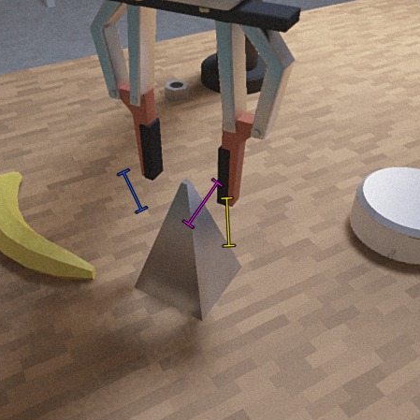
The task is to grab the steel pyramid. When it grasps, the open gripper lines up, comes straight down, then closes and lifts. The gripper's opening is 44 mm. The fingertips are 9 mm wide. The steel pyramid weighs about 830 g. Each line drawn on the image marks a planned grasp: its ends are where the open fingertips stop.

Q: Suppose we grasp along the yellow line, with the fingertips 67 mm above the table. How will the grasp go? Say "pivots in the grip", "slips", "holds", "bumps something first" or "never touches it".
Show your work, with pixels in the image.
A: Open fingertips: (229, 245) and (226, 198)
Way in: clear.
Between the pads: nothing. They close 10 mm to the side of it.
Answer: never touches it
